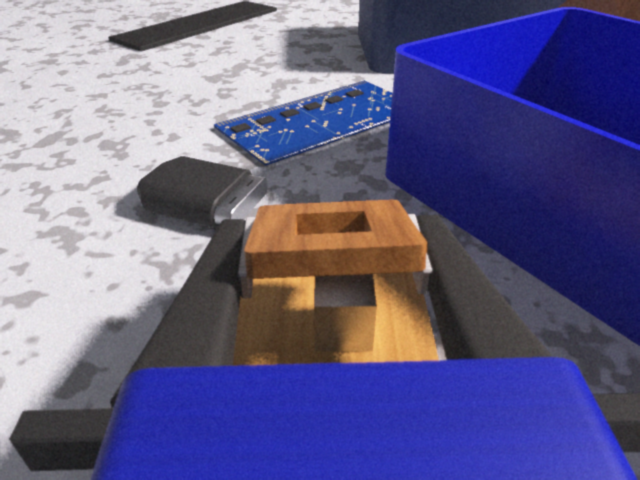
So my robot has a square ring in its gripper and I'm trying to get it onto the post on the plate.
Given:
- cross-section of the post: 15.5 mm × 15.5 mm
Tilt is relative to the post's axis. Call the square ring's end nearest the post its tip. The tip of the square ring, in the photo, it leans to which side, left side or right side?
right
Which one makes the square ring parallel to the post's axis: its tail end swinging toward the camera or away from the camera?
Toward
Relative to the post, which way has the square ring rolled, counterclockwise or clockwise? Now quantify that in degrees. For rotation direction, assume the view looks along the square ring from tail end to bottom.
2 degrees counterclockwise
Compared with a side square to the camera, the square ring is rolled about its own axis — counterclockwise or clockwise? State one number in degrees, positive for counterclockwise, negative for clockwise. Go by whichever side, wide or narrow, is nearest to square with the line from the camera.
2
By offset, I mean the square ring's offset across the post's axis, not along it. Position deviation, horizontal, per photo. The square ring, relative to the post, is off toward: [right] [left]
Left
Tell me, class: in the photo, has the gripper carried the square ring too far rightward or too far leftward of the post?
It has carried it too far leftward.
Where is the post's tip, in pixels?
(344, 285)
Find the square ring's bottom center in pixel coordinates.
(332, 245)
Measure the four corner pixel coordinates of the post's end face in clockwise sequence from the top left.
(314, 265), (372, 265), (377, 306), (313, 306)
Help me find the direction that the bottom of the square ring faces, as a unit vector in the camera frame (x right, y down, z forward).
[0.04, 0.95, 0.32]
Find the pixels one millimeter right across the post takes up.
3.9
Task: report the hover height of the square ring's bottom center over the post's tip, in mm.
12.9
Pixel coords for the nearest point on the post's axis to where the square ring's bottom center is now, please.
(345, 246)
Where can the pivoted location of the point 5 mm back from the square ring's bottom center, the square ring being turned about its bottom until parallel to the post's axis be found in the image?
(332, 229)
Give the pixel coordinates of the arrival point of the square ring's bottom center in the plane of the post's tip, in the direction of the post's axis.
(331, 285)
